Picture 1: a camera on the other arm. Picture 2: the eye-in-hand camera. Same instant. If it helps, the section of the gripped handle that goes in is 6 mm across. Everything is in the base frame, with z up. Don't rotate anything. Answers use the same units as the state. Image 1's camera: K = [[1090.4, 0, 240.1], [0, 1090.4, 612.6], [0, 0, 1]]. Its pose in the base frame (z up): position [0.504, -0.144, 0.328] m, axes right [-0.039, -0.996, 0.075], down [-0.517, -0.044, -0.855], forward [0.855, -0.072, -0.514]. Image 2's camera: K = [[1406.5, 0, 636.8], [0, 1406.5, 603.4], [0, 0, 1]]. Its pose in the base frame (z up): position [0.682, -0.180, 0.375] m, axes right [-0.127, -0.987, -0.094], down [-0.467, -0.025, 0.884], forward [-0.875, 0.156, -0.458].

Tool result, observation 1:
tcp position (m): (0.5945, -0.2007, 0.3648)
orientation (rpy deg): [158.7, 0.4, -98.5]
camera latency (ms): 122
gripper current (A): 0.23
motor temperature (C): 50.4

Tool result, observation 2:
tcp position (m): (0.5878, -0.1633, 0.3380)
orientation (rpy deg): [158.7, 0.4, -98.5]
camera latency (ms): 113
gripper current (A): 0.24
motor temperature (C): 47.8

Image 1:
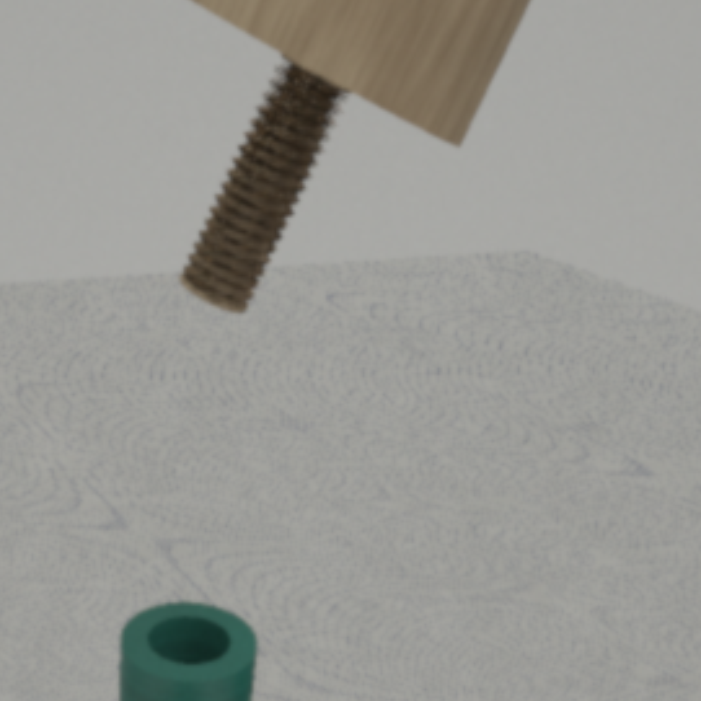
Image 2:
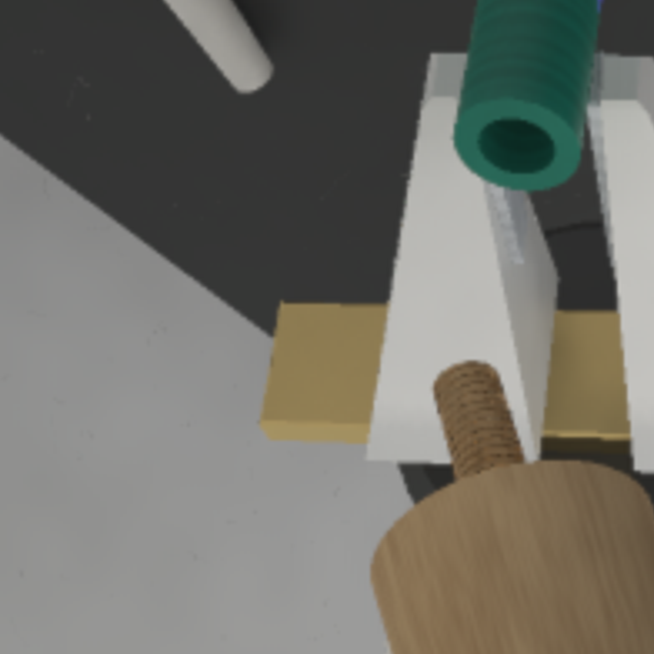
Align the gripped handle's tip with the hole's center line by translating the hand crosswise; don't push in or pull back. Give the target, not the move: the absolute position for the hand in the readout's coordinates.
(0.5837, -0.1631, 0.3378)
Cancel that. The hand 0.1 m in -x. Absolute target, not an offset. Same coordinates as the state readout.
(0.4878, -0.1633, 0.3380)
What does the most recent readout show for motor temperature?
47.8 C
